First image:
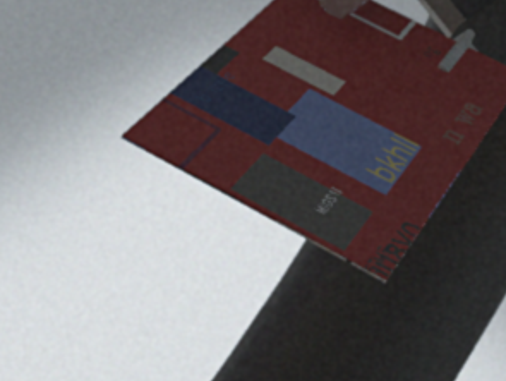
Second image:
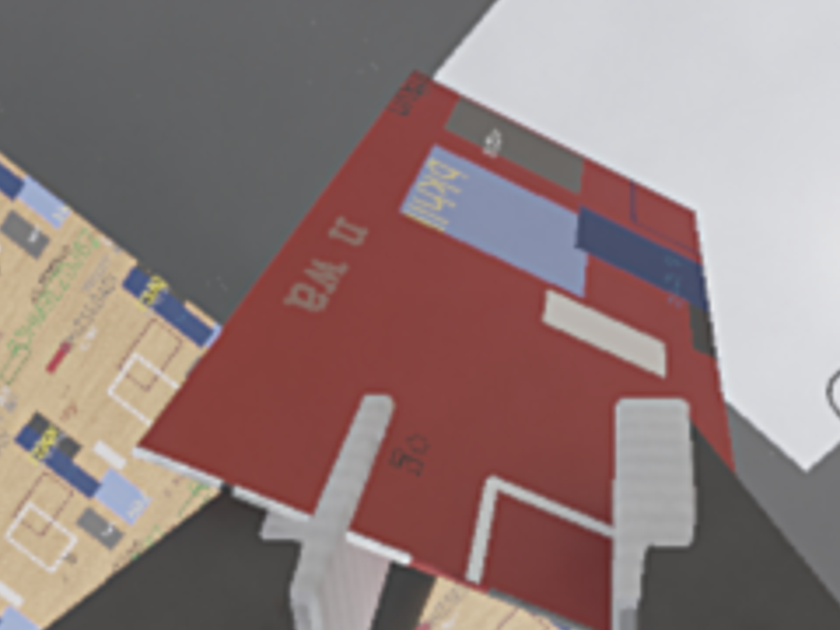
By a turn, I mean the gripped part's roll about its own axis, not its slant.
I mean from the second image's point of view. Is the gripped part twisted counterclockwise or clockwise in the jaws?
Clockwise
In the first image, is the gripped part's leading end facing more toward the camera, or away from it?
Toward
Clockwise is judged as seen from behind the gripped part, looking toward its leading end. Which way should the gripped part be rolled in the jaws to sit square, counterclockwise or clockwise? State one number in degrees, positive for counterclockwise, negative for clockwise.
28
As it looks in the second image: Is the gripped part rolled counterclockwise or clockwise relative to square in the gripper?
Clockwise
